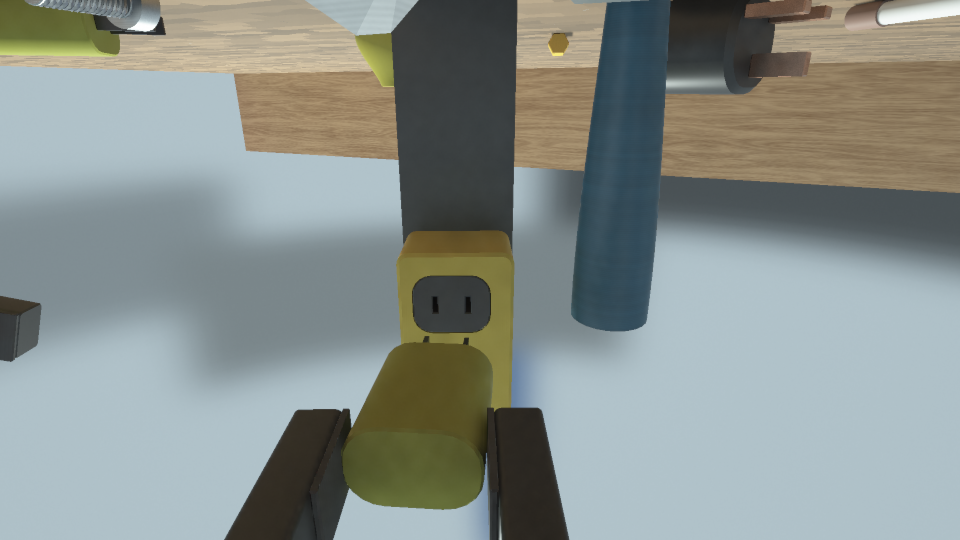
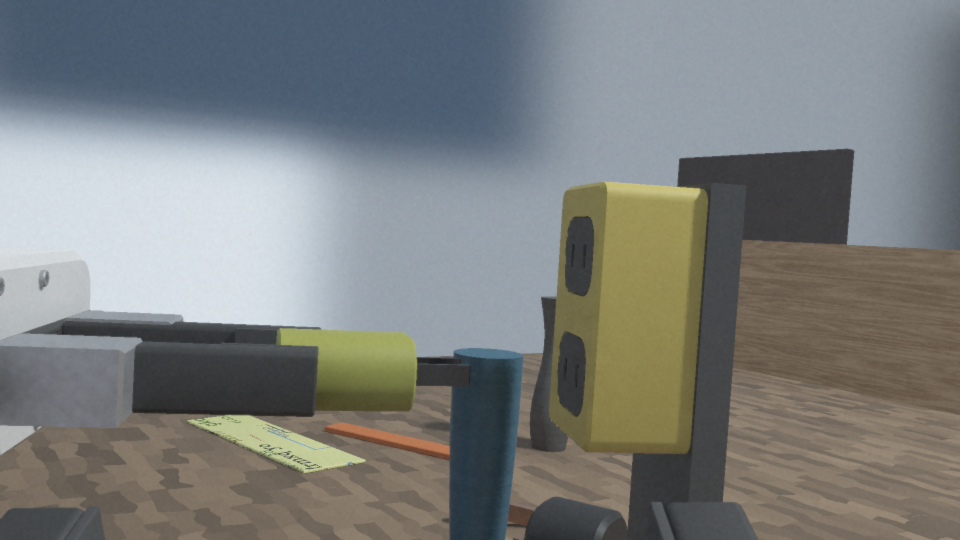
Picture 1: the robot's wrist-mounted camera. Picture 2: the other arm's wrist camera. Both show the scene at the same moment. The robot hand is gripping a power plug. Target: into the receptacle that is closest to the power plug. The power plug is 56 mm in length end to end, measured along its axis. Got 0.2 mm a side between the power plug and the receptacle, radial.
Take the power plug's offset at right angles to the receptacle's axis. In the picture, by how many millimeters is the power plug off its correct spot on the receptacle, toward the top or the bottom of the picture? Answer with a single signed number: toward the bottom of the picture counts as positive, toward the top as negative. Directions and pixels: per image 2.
+0.8 mm
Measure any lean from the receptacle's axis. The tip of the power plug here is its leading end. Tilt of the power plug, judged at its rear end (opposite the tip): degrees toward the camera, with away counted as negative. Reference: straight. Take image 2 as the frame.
5°
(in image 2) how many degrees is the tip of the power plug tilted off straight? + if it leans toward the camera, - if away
-5°
